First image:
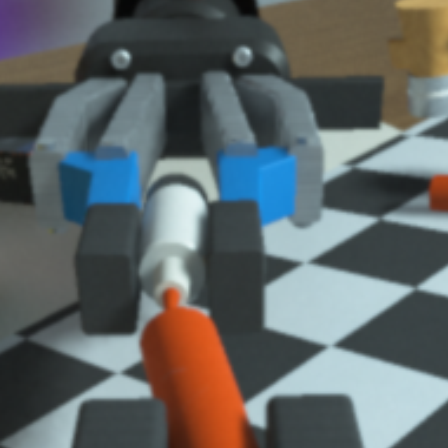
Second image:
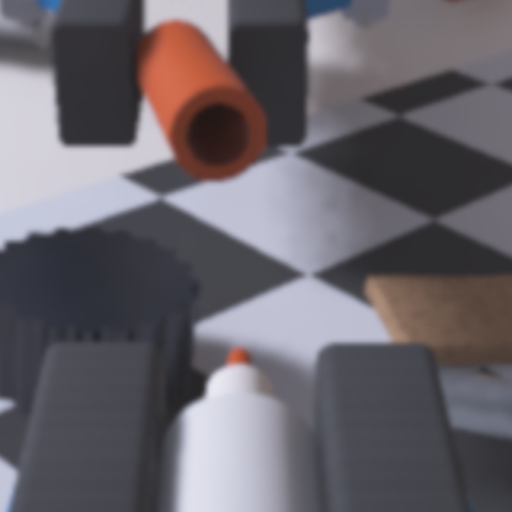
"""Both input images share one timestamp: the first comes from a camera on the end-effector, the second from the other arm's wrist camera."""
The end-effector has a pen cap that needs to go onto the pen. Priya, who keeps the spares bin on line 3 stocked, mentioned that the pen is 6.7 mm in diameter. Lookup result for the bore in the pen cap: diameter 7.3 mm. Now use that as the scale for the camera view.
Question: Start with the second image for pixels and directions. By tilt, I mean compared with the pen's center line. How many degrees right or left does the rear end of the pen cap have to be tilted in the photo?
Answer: 10° right.
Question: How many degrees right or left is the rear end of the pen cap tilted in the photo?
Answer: 10° left.
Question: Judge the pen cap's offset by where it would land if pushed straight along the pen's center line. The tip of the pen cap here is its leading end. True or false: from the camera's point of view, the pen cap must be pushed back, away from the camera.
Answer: True
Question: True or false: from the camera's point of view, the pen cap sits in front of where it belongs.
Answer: True
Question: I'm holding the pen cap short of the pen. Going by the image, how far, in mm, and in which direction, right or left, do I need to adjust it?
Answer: 2.6 mm, right
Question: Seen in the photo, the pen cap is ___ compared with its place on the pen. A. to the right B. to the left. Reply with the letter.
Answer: B
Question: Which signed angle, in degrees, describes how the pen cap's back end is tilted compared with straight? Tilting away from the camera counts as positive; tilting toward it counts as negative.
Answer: +5°
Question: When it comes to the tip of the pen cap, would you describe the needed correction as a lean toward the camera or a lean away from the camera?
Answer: Away
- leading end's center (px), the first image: (177,340)
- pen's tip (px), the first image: (170,312)
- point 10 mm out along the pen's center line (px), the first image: (168,339)
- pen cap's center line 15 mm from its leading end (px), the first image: (197,401)
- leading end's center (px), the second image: (218,135)
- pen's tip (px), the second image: (239,356)
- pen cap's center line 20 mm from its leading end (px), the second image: (191,89)
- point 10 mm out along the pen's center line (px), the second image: (239,305)
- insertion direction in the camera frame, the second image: [0.00, 0.56, -0.83]
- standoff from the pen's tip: 30.2 mm
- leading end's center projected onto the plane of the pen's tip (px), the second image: (213,260)
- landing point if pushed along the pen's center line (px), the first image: (181,255)
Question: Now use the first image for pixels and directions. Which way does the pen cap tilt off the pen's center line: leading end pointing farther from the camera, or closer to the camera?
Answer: closer
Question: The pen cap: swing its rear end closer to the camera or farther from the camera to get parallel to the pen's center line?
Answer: closer
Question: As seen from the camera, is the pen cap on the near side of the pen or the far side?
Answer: near
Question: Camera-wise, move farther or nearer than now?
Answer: Farther
